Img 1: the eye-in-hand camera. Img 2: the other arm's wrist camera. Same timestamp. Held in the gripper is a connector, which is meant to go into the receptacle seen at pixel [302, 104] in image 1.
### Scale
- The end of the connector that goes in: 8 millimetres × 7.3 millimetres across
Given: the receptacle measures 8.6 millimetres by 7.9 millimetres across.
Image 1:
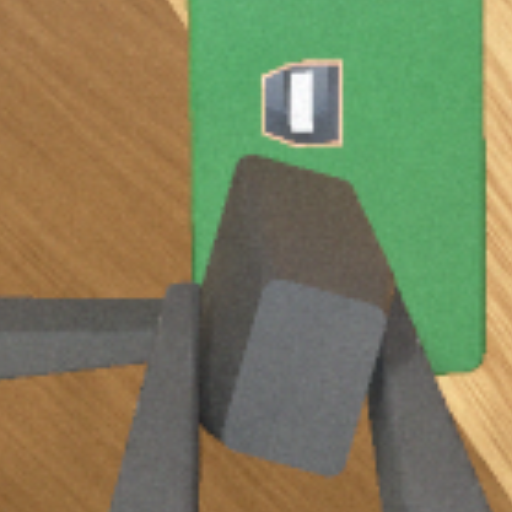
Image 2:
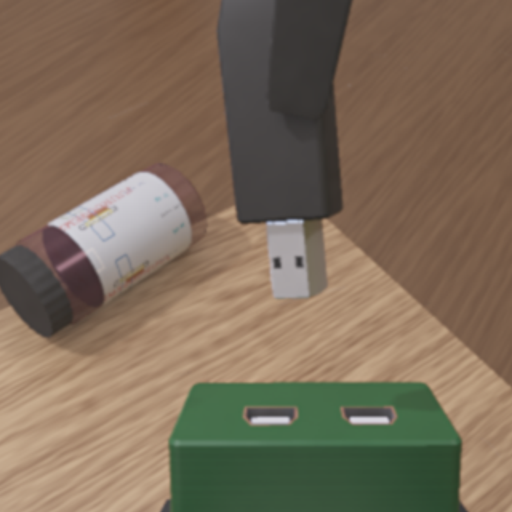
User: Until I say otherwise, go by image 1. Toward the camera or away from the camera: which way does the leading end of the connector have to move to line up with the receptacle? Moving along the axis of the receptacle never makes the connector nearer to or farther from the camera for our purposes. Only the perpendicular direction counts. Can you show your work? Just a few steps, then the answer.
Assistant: Image 1: tip at (268, 215), receptacle at (302, 104)
Image 2: tip at (298, 293), receptacle at (270, 415)
Let g be the gap along the axis, d the offset away from image 1's camera, and s the offset to the right in image 1
s ≈ -6.2 mm
In image 1 it looks 8.7 mm out along the axis: 0.27 g + 0.96 d + 0.06 s = 8.7
In image 2 it looks 19.1 mm out along the axis: 0.94 g + 0.07 d + 0.33 s = 19.1
Solving: g = 22.3 mm, d = 3.2 mm
So: Toward

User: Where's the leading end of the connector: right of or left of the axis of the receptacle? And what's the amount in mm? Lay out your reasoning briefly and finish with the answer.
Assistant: Tip at (268, 215), receptacle at (302, 104)
Gap along the axis ≈ 22.2 mm
Pushed straight in, it lands at (254, 148)
Its miss has a component of 57.7 px left
Scale that way ≈ 9.33 px/mm
Offset = 57.7 / 9.33 = 6.2 mm
So: 6.2 mm left

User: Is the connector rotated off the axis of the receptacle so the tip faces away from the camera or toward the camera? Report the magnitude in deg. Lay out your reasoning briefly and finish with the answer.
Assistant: Tip at (268, 215)
30 mm back along its center line: (288, 307)
If it were straight, that would be at (294, 342)
The difference has a component of 34.3 px toward the camera
At about 12.69 px/mm, that's 34.3 / 12.69 = 2.7 mm
Its rear end leans asin(2.7 / 30) = 5° that way, so its tip points away from the camera
So: 5 deg away

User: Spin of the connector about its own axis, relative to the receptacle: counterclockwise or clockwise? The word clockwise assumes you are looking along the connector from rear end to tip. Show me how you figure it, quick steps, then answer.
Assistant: Across its tip, its midline runs from (231, 204) to (305, 225)
Matched to the receptacle, that would run from (229, 216) to (307, 214)
So it's rolled about 17° clockwise
So: Clockwise

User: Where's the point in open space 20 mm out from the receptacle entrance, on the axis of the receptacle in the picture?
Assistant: (320, 158)

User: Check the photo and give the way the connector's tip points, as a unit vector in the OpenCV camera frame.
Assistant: [-0.03, 0.00, 1.00]

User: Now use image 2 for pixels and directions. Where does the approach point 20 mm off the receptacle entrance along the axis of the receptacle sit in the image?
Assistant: (269, 301)

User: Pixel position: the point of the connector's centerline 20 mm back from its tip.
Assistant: (286, 166)

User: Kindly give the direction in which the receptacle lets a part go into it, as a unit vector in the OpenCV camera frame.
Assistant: [0.00, 0.98, 0.20]

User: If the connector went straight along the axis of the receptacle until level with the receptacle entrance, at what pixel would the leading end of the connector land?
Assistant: (298, 426)
